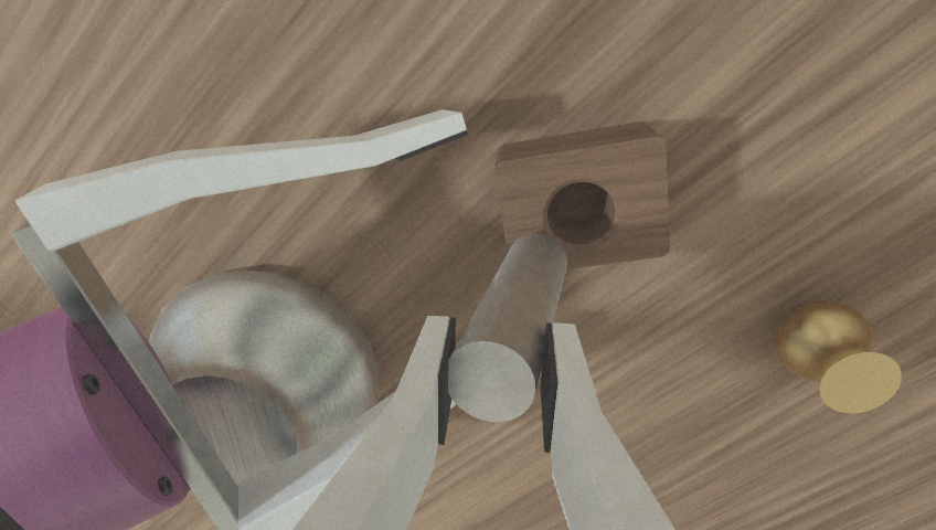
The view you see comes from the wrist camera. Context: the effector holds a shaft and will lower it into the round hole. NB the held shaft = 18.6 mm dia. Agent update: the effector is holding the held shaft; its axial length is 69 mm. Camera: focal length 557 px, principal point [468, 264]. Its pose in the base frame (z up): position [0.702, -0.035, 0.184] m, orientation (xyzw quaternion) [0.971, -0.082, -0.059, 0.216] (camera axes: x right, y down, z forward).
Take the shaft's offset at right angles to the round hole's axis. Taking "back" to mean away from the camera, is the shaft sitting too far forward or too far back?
too far back

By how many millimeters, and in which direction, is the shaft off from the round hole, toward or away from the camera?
10.8 mm away from the camera

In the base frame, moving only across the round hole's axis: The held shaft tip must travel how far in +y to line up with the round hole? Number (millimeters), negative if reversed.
11.4

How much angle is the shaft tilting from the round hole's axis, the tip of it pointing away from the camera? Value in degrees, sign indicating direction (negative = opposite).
6

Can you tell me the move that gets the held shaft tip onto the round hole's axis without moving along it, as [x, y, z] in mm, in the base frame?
[15.1, 11.4, 0.0]

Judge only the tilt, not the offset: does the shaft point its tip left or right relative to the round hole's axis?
Right

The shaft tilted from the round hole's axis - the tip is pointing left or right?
Right

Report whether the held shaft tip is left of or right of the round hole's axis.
Left

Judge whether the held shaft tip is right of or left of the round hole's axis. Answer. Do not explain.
Left

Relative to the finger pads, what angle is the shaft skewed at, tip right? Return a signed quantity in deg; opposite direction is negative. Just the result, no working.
10
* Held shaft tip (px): [537, 261]
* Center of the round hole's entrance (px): [581, 215]
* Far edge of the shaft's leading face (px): [541, 289]
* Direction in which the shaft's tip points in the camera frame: [0.25, -0.35, 0.90]
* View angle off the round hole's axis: 21°
